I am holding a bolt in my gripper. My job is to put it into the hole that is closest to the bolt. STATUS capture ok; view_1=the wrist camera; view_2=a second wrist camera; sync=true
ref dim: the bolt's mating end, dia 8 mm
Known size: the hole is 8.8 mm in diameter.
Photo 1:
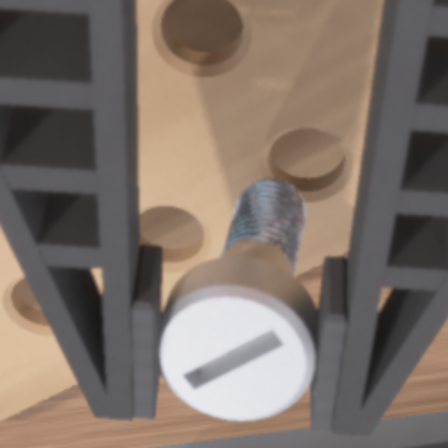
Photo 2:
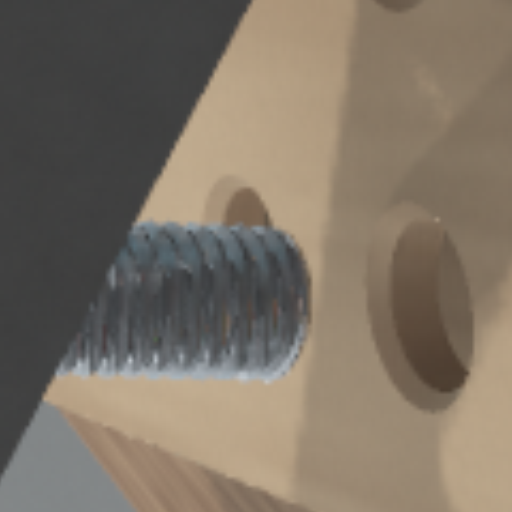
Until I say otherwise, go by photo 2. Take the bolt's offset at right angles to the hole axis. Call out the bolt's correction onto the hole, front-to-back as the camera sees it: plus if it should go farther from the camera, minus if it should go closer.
-3.9 mm
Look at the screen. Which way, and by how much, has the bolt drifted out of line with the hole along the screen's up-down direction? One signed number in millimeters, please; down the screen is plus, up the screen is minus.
-1.3 mm
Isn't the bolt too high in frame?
Yes
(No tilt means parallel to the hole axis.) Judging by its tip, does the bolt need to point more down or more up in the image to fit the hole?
up
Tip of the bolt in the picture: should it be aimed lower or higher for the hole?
higher
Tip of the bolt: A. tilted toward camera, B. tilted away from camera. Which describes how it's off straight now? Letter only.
B
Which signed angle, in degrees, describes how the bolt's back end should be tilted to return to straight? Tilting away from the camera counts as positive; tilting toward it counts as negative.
+4°
